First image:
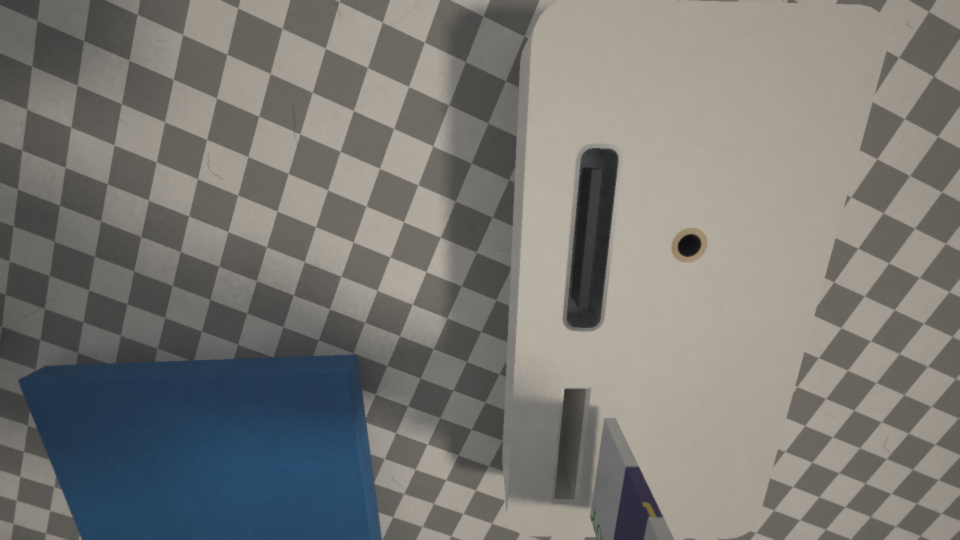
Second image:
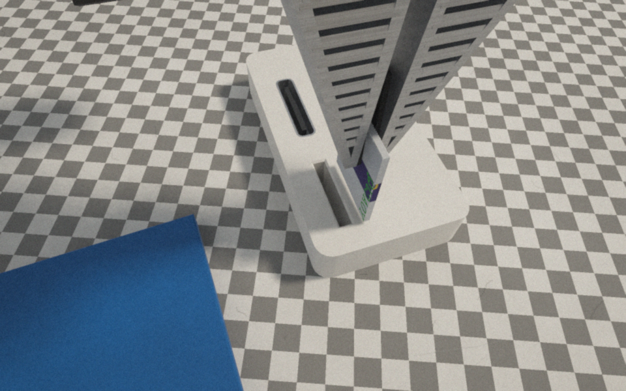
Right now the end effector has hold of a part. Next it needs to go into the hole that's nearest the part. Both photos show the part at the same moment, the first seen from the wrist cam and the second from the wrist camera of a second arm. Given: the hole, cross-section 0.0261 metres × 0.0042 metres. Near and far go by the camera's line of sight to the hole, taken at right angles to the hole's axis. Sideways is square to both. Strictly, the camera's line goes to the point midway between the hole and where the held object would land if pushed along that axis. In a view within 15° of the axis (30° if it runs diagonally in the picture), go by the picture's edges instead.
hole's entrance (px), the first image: (570, 448)
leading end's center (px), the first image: (601, 469)
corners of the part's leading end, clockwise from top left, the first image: (603, 417), (615, 417), (600, 515), (589, 515)
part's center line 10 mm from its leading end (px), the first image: (618, 514)
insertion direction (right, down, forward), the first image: [0.00, -0.29, 0.96]
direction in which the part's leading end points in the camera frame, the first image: [-0.01, -0.33, 0.94]
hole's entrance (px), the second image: (331, 191)
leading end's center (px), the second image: (352, 189)
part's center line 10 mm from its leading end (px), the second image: (356, 171)
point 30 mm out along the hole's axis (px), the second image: (338, 127)
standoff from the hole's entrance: 2 mm
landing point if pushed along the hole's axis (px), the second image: (351, 193)
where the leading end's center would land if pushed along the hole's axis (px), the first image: (598, 460)
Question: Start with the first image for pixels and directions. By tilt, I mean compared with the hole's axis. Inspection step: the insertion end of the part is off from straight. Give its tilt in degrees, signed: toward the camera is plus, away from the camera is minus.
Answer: 2°
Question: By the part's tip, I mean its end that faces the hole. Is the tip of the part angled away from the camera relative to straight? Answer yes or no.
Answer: no
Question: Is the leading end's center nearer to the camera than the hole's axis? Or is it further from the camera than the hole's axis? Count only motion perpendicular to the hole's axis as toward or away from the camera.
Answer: further
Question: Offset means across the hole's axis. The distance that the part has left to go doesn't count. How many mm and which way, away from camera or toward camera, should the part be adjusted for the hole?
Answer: 5 mm toward the camera.
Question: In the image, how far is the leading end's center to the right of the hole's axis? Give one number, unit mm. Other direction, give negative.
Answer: 4
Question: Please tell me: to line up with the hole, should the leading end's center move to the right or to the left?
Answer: left
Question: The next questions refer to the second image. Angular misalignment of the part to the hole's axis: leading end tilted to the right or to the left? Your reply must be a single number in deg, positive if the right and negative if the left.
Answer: -1
